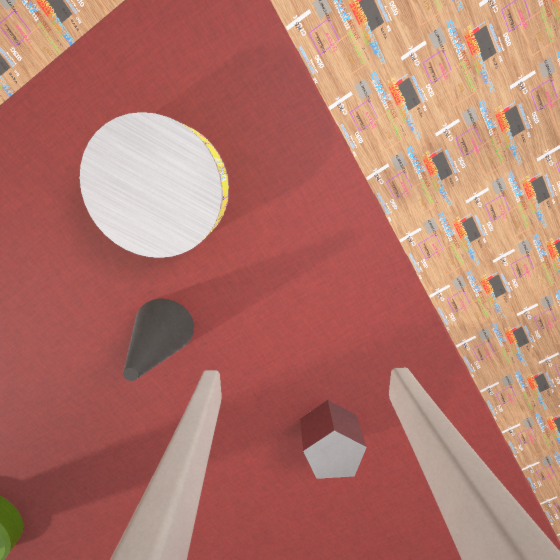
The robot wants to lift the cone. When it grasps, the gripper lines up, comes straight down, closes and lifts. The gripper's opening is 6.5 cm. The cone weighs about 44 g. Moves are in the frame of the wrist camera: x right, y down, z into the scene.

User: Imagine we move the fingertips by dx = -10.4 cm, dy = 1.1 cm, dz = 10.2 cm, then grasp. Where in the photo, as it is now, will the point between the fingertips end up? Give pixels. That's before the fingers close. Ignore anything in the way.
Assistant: [141, 354]

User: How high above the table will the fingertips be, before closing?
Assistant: 4.3 cm

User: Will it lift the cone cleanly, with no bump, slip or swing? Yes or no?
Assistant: Yes

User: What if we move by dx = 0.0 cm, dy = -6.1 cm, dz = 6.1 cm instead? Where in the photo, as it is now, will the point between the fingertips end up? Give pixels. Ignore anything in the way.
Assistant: [297, 241]

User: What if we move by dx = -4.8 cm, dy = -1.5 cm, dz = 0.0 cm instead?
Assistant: [180, 343]
